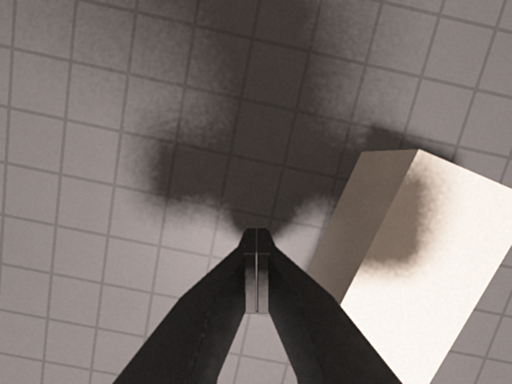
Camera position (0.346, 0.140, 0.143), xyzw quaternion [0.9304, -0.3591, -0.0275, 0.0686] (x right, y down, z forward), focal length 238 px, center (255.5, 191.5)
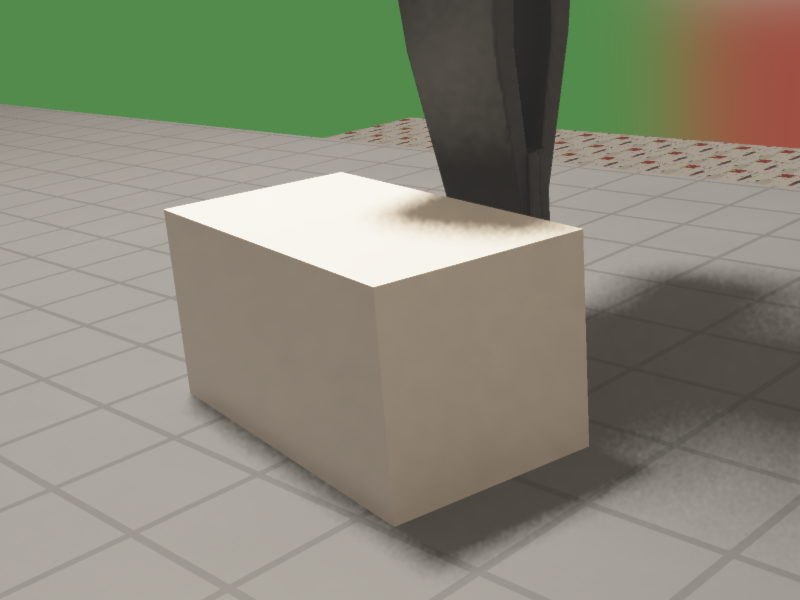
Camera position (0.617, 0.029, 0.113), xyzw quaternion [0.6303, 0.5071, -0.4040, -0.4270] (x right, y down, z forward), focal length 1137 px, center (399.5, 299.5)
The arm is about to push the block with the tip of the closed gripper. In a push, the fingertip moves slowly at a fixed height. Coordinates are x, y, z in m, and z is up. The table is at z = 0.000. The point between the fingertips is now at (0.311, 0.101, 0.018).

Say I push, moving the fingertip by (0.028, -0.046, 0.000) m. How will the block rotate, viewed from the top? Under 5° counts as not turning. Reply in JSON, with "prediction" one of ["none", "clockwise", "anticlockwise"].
{"prediction": "anticlockwise"}
